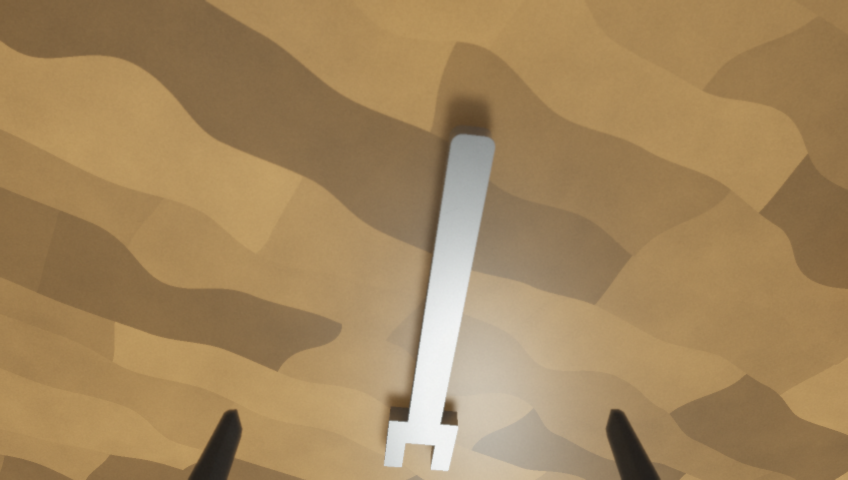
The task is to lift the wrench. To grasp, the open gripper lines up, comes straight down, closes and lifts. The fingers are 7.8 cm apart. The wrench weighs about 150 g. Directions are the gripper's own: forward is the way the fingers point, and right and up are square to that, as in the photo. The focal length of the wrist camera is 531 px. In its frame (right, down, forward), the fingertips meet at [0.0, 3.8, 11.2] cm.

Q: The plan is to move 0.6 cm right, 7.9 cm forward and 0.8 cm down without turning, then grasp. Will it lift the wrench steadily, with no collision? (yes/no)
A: yes
